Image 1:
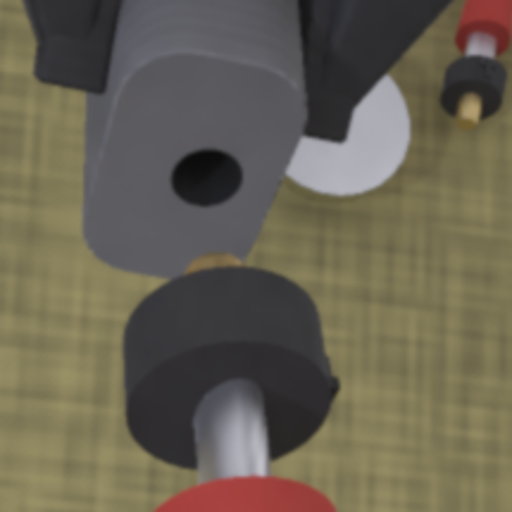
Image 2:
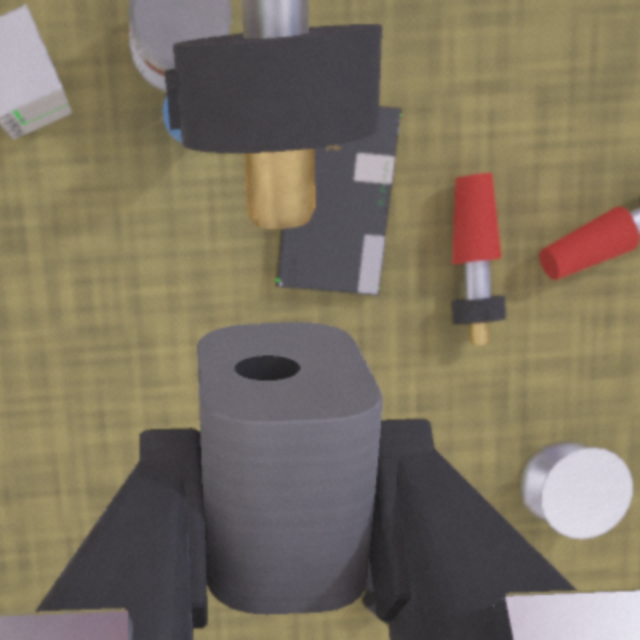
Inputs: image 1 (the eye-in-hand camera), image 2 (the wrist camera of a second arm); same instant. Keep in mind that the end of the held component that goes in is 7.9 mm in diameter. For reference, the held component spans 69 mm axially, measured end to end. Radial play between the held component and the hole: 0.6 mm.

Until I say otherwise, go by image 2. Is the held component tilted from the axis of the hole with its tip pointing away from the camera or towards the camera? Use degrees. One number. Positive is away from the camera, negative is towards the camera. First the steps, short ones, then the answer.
If it were straight, the held component would be seen about 77° from end-on
It's seen about 76° from end-on
Its rear end leans 77 - 76 = 1° towards the camera, so its tip points away from the camera
So: 1
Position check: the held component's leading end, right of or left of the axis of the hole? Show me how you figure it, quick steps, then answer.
Tip at (281, 221), hole at (267, 367)
Gap along the axis ≈ 20.3 mm
Pushed straight in, it lands at (278, 381)
Its miss has a component of 11.5 px right
Scale that way ≈ 7.59 px/mm
Offset = 11.5 / 7.59 = 1.5 mm
So: right
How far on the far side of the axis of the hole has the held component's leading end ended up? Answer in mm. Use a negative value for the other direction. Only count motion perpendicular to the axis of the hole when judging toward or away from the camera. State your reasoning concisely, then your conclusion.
Image 2: tip at (281, 221), hole at (267, 367)
Image 1: tip at (214, 273), hole at (206, 178)
Let g be the gap along the axis, d the offset away from image 2's camera, and s the offset to the right in image 2
s ≈ 1.5 mm
In image 2 it looks 17.0 mm out along the axis: 0.92 g + 0.38 d = 17.0
In image 1 it looks 0.6 mm across the axis (right is positive): -0.41 d - 0.91 s = 0.6
Solving: g = 20.5 mm, d = -4.8 mm
So: -4.8
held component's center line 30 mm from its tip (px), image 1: (236, 495)
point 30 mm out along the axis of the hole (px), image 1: (212, 370)
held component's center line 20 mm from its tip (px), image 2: (275, 27)
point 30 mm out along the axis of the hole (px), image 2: (269, 127)
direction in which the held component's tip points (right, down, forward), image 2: [0.08, 0.86, 0.51]
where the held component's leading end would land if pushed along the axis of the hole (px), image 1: (210, 145)
